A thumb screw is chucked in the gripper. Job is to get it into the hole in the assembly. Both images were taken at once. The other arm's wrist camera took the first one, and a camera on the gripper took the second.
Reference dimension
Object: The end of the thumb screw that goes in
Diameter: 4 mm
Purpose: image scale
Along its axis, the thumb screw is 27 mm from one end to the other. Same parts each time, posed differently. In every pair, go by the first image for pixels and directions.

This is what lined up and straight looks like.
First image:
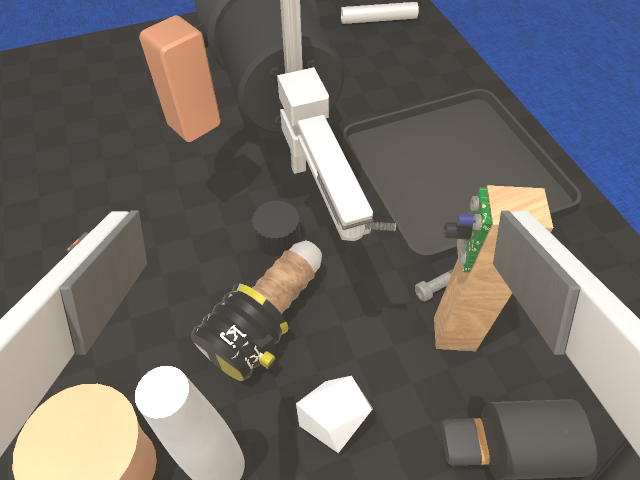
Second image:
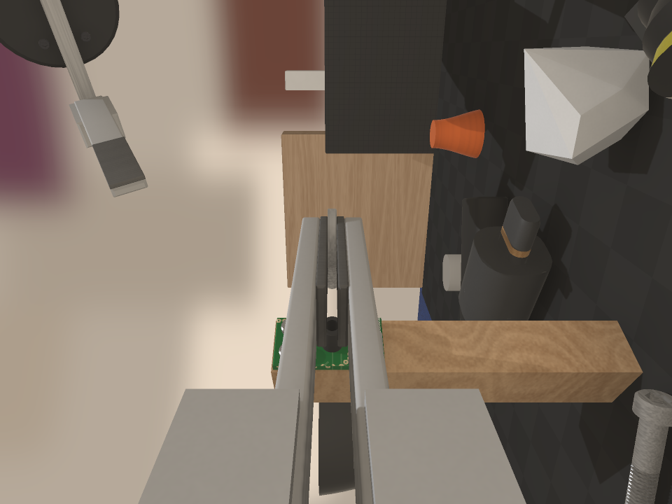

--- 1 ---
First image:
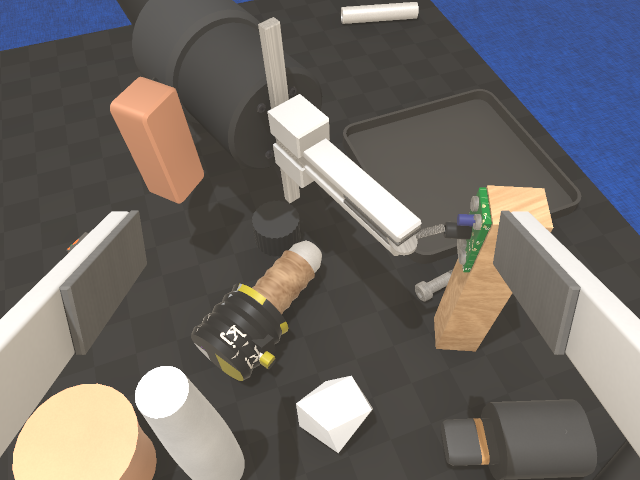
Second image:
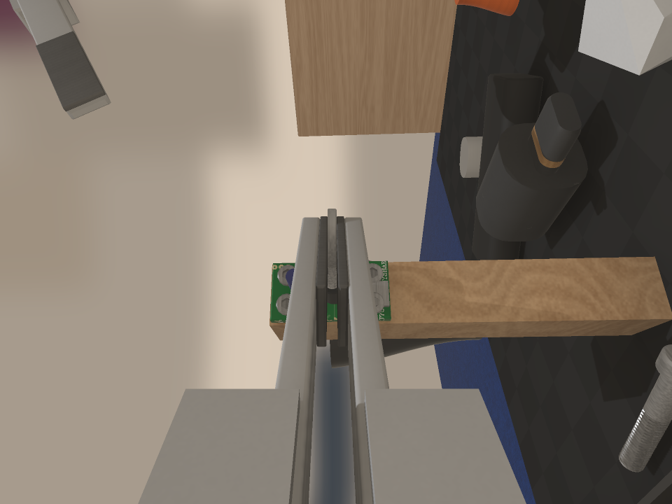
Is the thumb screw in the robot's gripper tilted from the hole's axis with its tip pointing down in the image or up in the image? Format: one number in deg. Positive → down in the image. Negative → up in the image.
-17
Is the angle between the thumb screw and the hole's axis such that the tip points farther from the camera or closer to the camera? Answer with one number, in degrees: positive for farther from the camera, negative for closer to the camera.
+10

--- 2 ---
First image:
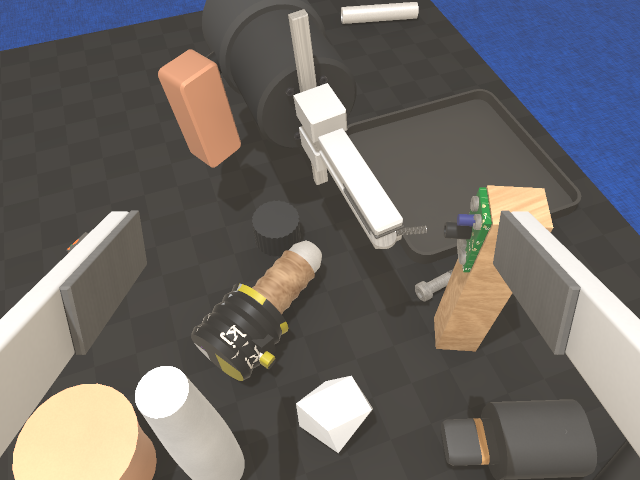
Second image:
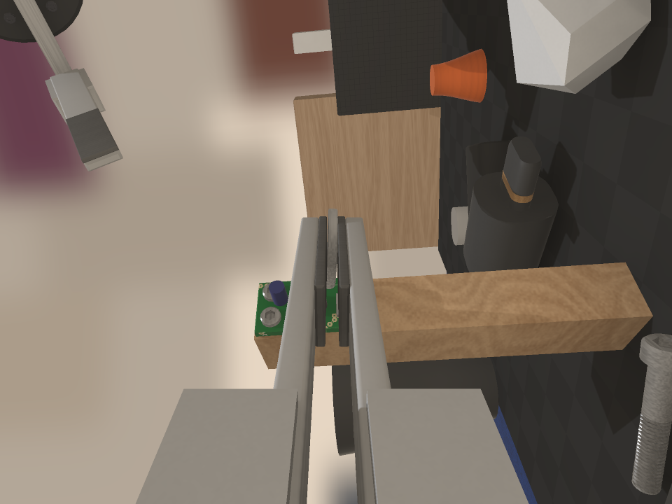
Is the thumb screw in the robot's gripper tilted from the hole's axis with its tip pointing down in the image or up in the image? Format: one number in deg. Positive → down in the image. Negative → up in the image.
-8
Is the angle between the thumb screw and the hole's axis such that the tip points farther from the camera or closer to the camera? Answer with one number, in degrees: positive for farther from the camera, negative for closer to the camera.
-4

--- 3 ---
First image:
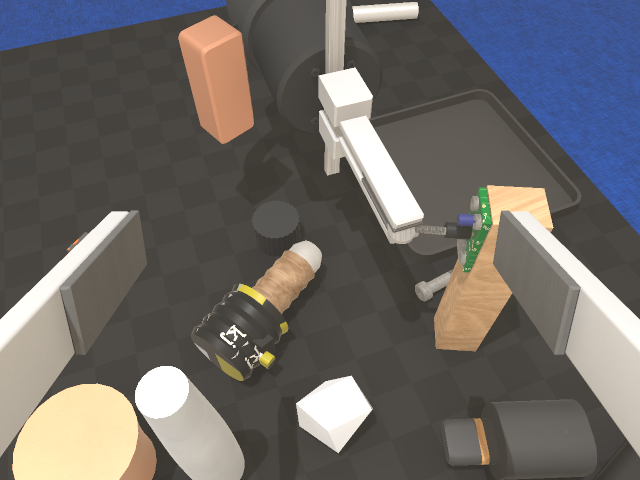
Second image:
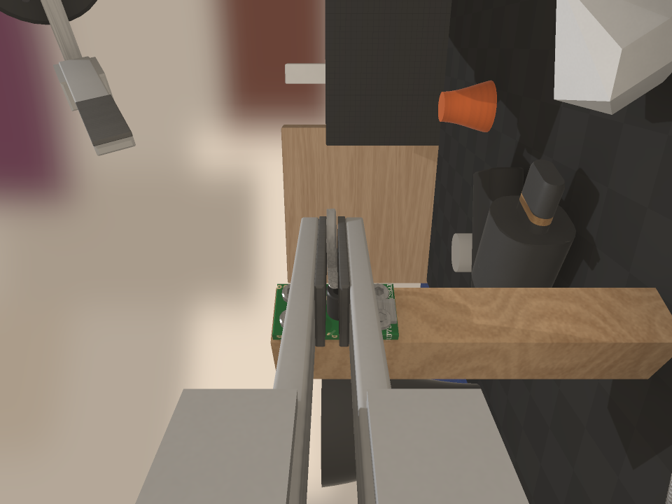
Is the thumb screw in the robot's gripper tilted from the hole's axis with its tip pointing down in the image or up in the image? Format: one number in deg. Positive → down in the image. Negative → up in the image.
+2
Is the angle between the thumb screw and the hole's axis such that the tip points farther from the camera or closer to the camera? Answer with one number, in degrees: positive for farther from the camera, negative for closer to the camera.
+2

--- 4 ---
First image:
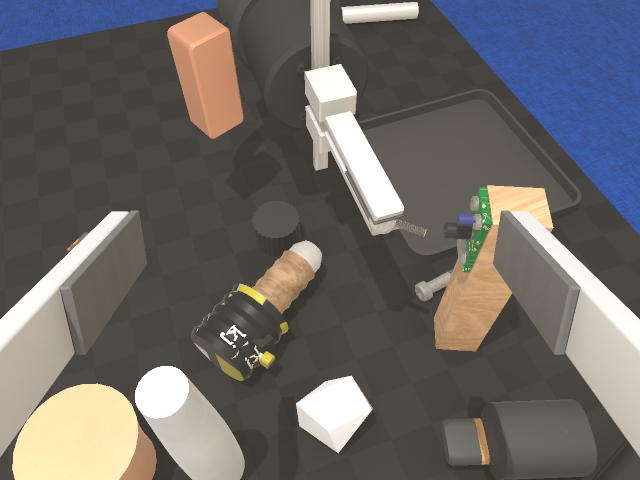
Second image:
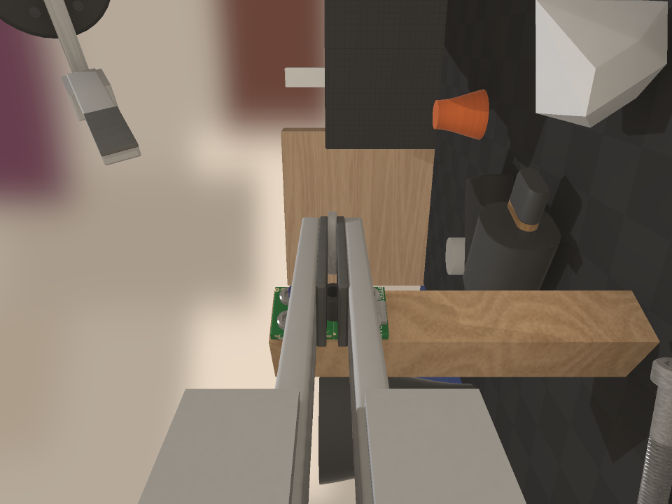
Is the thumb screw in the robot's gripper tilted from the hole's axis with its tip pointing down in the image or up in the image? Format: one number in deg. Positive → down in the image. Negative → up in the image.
+17
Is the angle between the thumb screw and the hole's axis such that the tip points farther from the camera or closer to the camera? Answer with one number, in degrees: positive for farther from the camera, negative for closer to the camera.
-13
